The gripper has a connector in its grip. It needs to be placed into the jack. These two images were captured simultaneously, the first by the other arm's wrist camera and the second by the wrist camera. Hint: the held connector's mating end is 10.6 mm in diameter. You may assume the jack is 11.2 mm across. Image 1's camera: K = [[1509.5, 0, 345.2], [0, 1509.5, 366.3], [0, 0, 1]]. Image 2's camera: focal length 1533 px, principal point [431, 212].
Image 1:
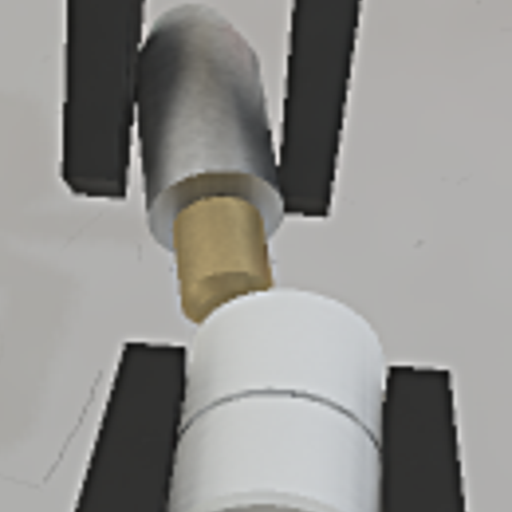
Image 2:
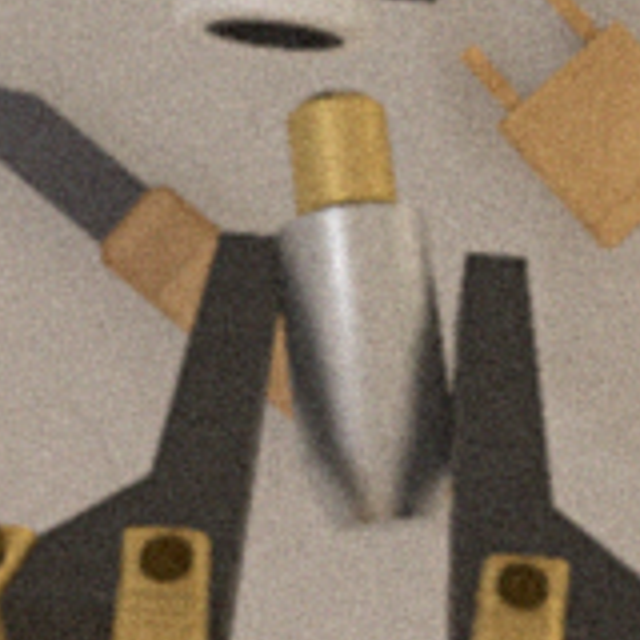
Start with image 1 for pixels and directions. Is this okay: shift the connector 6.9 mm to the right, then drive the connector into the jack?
No. Tilt the connector's rear end 12 degrees to the right and 11 degrees away from the viewer, pivoting on its tip. Then make that move, and slide it straight in.
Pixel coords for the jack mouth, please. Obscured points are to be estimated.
[288, 359]
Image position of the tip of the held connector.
[230, 312]
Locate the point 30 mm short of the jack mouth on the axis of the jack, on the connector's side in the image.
[303, 190]
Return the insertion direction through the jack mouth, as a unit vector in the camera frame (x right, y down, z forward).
[-0.03, 0.70, -0.72]
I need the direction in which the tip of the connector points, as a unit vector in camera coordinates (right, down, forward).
[0.16, 0.82, -0.55]
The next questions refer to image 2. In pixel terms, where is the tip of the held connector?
[334, 102]
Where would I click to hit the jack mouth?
[275, 35]
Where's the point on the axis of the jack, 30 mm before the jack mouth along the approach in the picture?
[247, 317]
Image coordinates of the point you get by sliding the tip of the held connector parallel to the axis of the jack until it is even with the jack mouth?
[340, 41]
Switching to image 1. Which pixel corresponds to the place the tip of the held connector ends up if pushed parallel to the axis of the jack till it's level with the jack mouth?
[224, 352]
